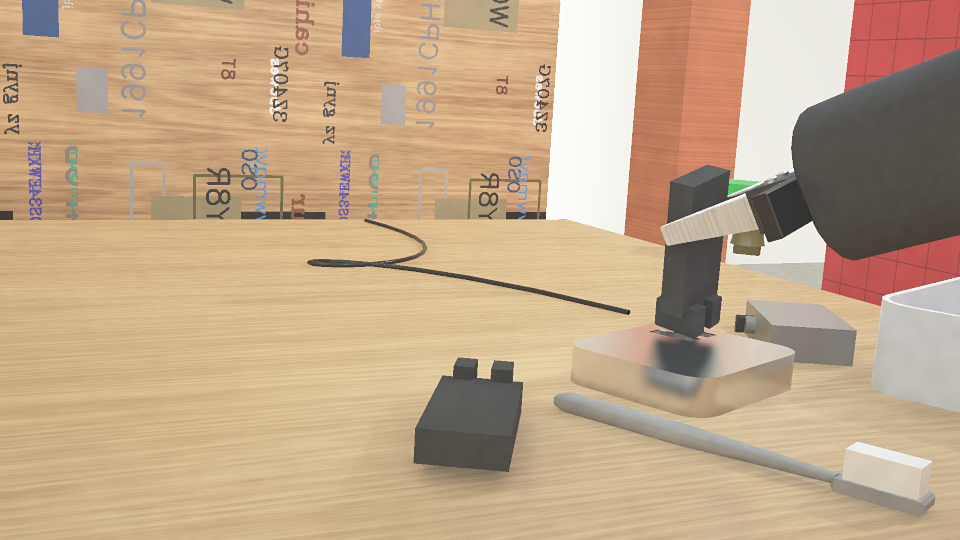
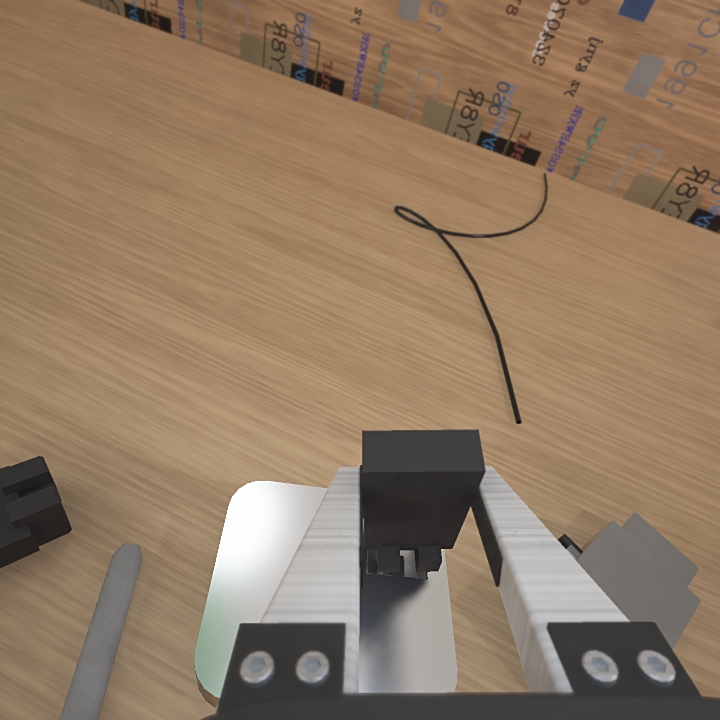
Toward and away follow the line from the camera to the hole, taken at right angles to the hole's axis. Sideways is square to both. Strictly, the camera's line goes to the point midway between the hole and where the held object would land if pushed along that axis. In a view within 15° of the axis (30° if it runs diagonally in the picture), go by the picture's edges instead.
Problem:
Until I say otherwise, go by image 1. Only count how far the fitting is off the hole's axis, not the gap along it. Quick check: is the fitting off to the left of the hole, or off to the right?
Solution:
It's off to the right.

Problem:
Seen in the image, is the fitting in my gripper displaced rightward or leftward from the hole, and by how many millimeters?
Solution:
Rightward, 1.2 mm

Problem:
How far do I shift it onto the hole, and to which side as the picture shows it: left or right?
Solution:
1.2 mm to the left

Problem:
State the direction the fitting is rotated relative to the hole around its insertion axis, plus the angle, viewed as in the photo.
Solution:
counterclockwise, 2°

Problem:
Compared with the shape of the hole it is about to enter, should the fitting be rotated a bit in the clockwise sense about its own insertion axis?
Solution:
Yes

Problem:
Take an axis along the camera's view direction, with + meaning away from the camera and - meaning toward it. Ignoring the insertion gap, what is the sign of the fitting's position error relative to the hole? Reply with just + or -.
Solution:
+

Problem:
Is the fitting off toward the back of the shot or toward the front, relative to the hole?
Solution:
Toward the back

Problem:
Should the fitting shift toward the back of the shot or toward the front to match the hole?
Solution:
Toward the front

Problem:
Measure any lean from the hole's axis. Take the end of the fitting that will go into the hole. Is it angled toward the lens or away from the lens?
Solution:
Away from the lens

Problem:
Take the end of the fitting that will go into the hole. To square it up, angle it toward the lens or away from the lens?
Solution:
Toward the lens
